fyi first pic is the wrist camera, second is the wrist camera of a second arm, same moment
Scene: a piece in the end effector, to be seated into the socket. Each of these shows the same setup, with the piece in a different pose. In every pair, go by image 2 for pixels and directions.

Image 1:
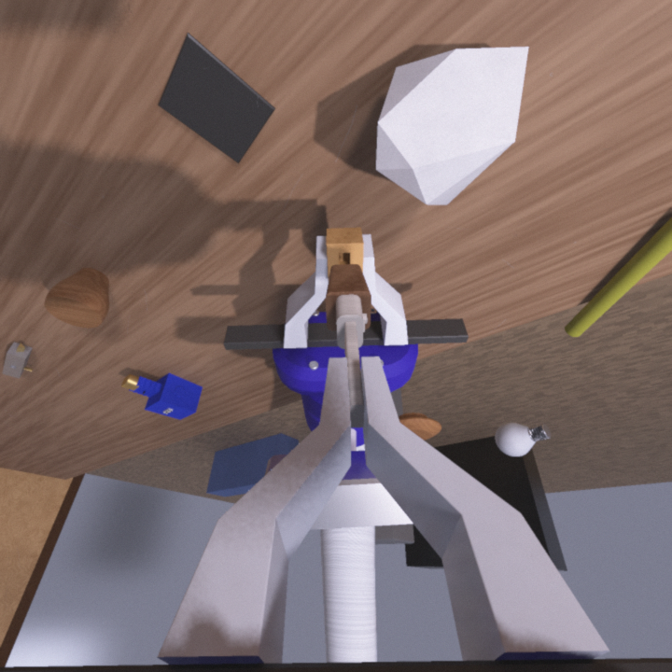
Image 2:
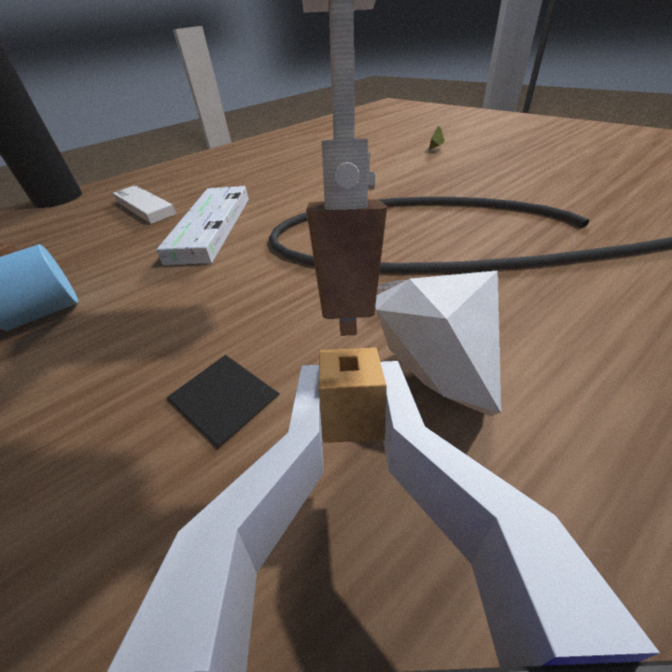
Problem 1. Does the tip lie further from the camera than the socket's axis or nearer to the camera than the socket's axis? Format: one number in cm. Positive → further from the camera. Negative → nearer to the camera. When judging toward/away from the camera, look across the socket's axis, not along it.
0.00
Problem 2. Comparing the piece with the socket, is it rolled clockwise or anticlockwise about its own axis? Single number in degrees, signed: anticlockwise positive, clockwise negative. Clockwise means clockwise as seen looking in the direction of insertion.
0
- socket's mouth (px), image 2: (348, 363)
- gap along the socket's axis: 0.89 cm

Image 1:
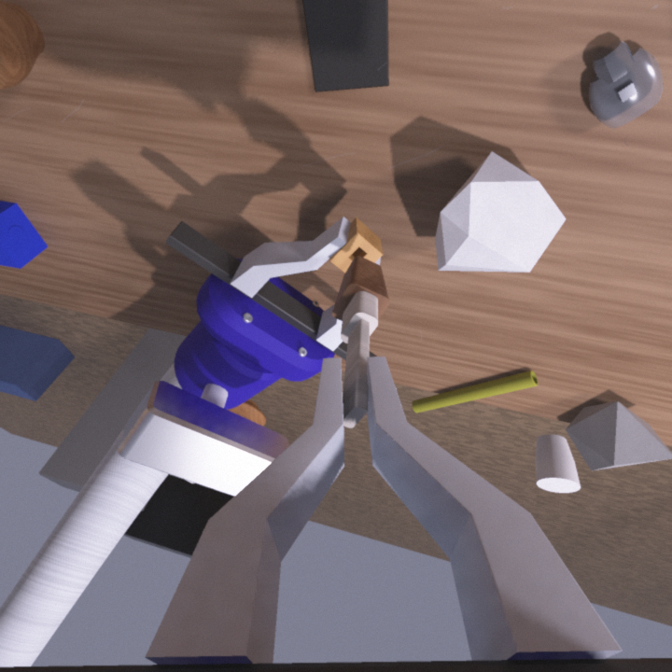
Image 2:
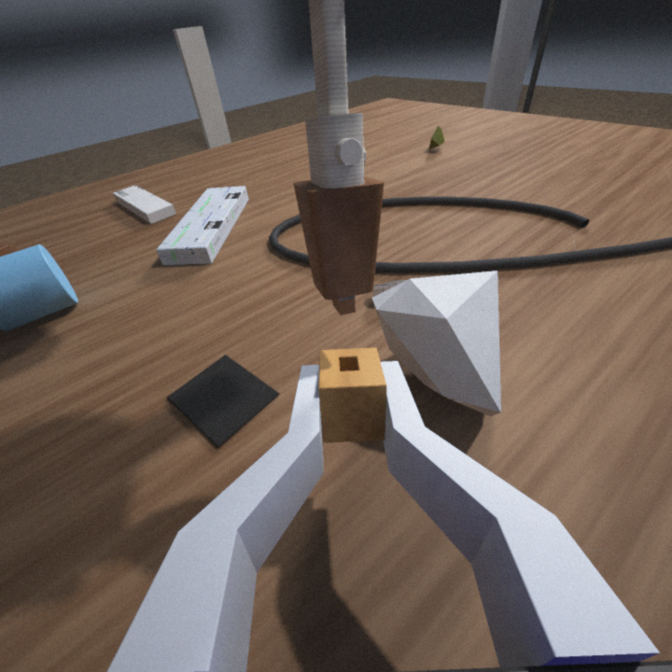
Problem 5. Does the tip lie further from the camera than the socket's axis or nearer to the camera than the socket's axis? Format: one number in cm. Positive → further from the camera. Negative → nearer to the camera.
+0.31
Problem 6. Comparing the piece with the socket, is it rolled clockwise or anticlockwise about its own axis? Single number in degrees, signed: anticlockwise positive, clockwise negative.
+16
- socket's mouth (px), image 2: (348, 363)
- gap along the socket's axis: 1.30 cm

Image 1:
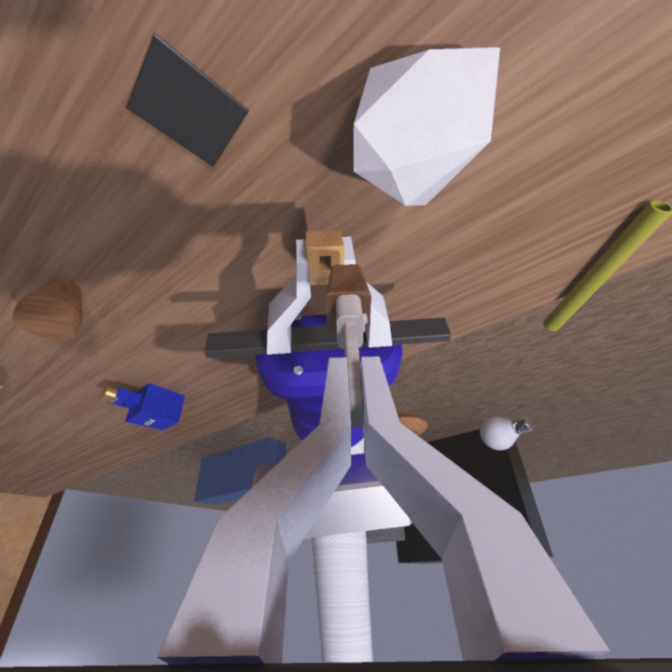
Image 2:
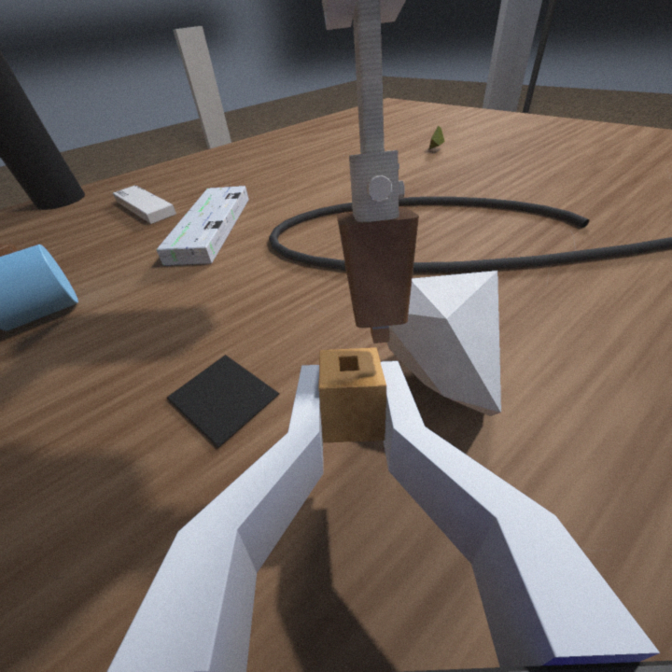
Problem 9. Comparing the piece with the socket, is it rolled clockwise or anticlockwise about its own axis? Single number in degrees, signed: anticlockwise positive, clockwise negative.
0
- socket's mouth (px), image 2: (348, 363)
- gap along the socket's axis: 0.68 cm

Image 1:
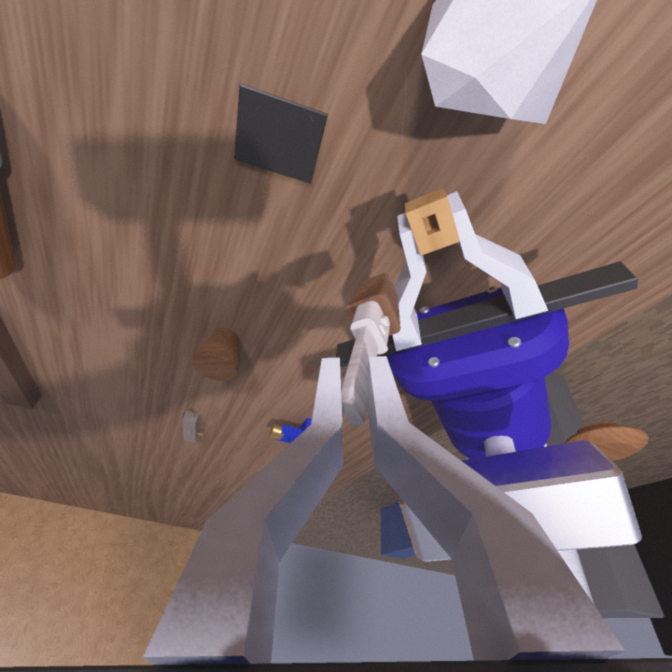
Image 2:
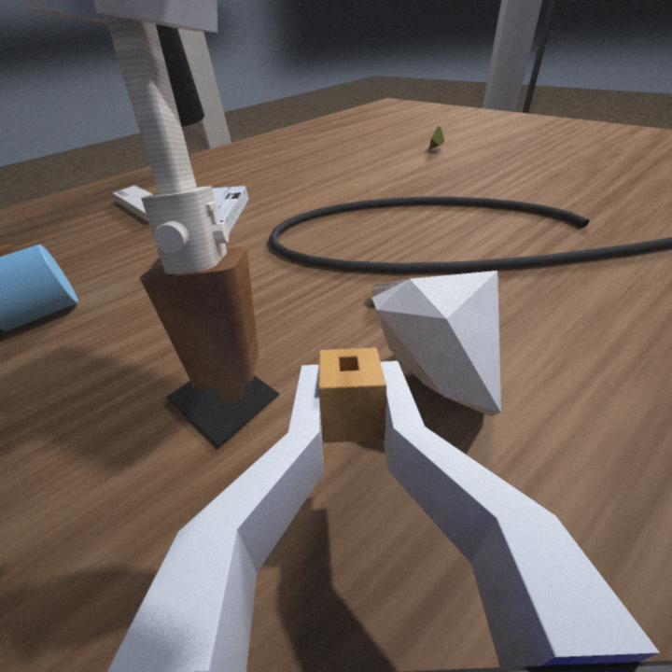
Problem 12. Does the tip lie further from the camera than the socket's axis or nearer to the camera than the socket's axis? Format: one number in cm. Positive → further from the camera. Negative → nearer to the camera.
-1.09
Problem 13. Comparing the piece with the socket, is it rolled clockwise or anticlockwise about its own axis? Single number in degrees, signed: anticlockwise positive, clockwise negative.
+2
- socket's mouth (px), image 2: (348, 363)
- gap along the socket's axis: 0.27 cm

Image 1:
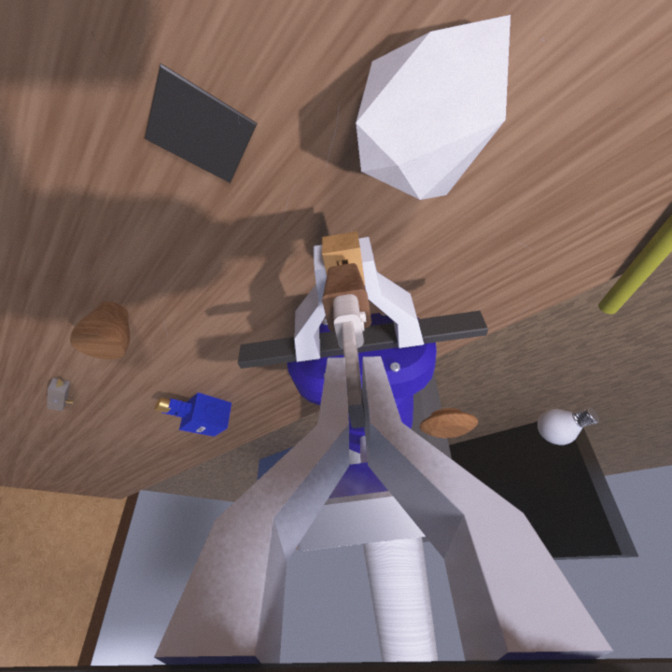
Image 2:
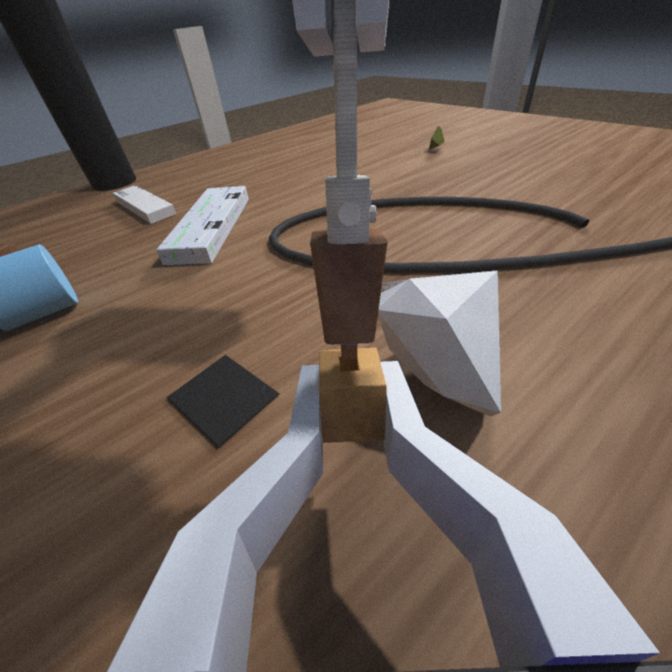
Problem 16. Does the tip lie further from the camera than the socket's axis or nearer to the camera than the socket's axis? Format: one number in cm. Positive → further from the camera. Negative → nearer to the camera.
0.00
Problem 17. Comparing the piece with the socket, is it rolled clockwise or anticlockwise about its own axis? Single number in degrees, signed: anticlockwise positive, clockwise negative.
0
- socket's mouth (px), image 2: (348, 363)
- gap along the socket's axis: 0.28 cm
